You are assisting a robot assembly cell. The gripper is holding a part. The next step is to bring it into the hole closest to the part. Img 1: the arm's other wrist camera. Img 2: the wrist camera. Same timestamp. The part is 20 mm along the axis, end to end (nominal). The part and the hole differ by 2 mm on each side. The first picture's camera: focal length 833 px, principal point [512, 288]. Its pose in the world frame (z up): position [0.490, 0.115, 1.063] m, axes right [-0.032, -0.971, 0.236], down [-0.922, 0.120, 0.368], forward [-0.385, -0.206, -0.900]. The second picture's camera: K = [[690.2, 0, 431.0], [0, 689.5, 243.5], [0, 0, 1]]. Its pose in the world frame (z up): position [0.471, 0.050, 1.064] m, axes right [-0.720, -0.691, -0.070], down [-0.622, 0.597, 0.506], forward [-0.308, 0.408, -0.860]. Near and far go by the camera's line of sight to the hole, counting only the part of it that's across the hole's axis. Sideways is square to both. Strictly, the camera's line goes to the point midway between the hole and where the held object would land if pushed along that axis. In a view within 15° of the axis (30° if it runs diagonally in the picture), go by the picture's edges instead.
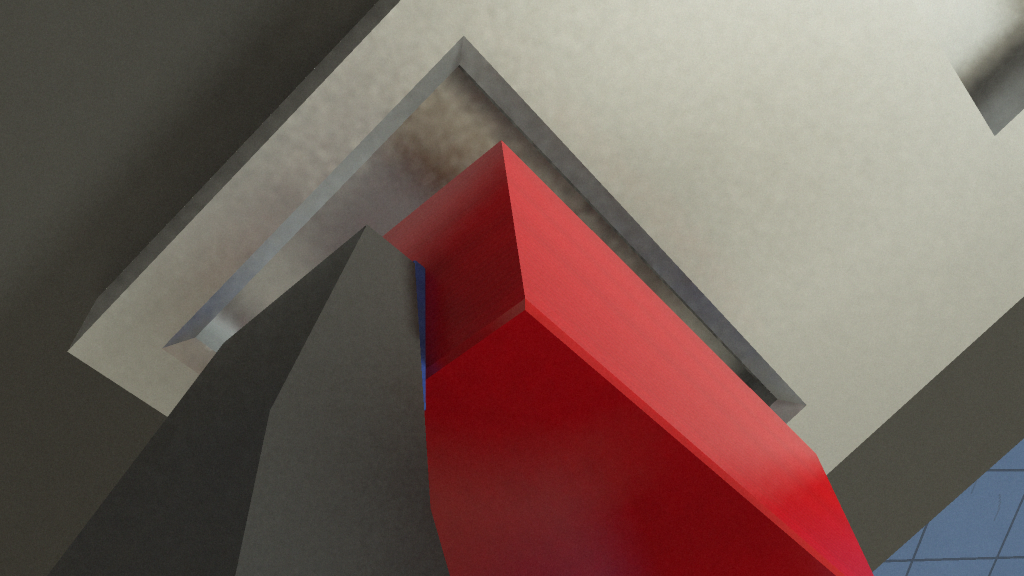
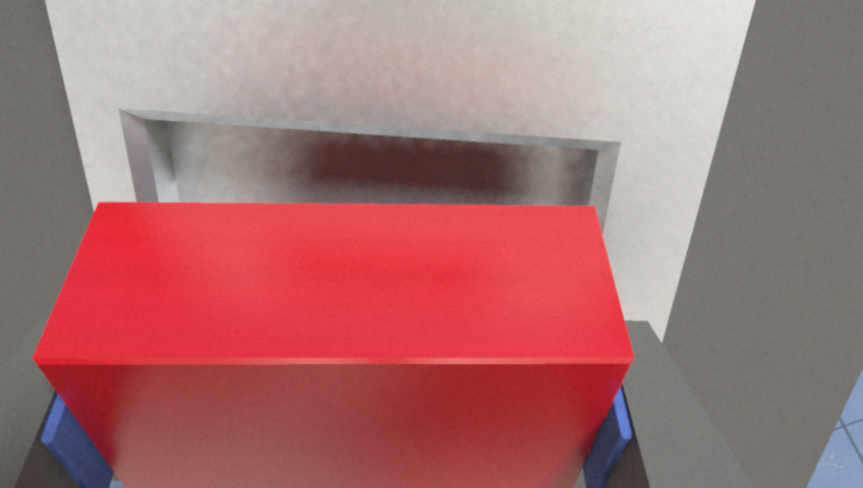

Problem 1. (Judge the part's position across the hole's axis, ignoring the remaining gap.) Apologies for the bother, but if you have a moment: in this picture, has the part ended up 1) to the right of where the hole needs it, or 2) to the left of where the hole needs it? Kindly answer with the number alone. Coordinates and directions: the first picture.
1

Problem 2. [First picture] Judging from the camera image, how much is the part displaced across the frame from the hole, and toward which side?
1 mm toward the right

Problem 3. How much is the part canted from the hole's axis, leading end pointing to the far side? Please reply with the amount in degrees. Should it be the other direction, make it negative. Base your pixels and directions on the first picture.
-11

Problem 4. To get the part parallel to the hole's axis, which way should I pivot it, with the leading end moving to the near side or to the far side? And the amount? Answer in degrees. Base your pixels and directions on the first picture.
11° to the far side

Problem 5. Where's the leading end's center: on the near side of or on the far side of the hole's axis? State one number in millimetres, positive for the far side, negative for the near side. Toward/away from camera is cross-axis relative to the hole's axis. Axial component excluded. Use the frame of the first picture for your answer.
0

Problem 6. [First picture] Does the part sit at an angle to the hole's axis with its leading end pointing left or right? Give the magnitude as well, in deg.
15° right

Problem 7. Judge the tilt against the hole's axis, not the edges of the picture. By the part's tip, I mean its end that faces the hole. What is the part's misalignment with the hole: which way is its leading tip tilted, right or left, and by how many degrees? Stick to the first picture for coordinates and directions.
Right, 15 degrees

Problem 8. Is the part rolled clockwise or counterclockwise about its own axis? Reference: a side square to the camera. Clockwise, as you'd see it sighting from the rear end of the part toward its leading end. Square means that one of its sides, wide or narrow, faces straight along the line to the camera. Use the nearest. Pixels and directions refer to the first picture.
Counterclockwise

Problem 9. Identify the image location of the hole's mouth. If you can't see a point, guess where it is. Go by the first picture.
[522, 380]

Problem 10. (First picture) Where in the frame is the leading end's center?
[548, 409]

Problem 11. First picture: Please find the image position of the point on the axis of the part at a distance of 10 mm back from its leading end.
[560, 490]

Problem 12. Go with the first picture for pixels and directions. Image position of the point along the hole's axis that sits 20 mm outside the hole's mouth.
[579, 487]

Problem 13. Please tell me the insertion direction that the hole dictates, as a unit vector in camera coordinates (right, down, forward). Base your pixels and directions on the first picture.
[-0.24, -0.37, 0.90]

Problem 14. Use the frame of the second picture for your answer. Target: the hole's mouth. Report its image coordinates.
[366, 269]

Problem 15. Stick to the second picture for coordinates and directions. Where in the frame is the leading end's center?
[357, 296]

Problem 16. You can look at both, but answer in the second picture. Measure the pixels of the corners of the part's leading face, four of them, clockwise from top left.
[99, 199], [594, 203], [545, 366], [174, 367]

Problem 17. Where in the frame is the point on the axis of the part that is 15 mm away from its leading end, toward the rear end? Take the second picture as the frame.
[351, 403]

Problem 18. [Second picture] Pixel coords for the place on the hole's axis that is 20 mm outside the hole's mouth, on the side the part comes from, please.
[339, 366]

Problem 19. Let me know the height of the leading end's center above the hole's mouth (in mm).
8

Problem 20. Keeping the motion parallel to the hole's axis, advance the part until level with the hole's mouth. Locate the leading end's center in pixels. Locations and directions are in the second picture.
[366, 263]

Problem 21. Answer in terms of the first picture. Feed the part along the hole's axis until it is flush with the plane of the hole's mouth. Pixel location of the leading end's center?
[528, 374]

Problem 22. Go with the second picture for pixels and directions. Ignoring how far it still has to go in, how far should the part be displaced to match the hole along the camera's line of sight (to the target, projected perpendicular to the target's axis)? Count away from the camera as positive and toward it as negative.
+1 mm

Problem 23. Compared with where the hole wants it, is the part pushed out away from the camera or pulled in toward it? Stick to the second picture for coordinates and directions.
Pulled in
